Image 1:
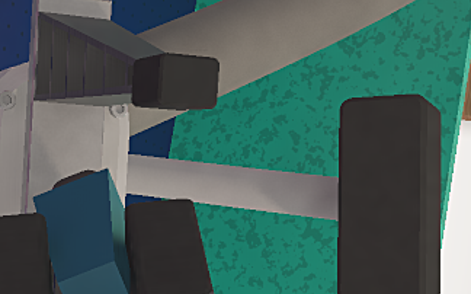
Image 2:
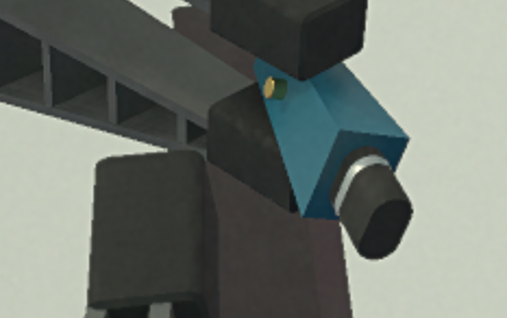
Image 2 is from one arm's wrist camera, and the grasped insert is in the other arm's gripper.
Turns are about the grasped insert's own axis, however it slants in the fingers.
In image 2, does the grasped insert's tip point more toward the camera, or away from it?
toward
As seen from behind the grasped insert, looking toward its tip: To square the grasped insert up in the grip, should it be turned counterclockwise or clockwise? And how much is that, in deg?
clockwise, 17°
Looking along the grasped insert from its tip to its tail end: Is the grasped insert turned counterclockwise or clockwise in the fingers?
clockwise
